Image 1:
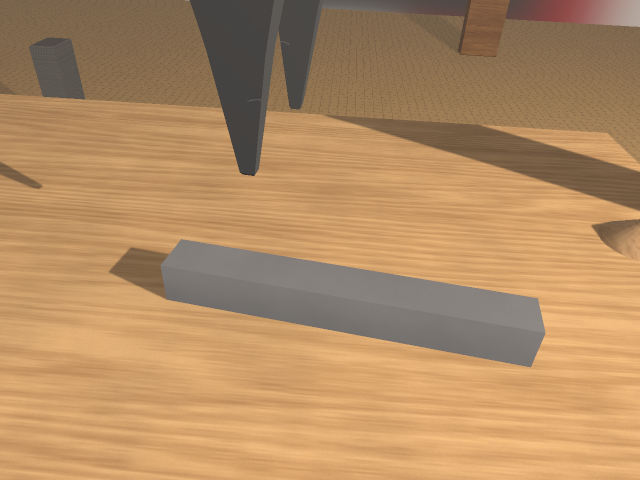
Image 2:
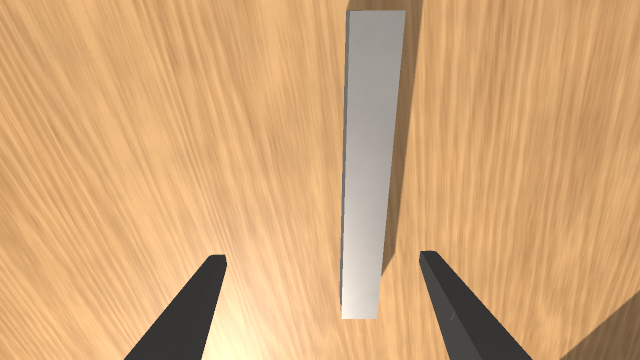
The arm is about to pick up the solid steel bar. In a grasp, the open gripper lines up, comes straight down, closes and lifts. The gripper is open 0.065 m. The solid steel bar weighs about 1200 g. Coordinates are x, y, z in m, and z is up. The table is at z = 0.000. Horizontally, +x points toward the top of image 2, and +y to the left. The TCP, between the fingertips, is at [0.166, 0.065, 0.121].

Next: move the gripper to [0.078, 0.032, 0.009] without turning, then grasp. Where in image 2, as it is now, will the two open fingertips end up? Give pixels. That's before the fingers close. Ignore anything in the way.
[321, 253] and [408, 252]

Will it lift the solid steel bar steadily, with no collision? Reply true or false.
false

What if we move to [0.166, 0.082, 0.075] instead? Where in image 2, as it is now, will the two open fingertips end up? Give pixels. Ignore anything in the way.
[213, 193] and [355, 190]

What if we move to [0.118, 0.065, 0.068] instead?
[261, 265] and [381, 263]

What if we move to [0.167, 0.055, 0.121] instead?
[257, 257] and [451, 253]

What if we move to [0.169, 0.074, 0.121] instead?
[199, 253] and [395, 250]
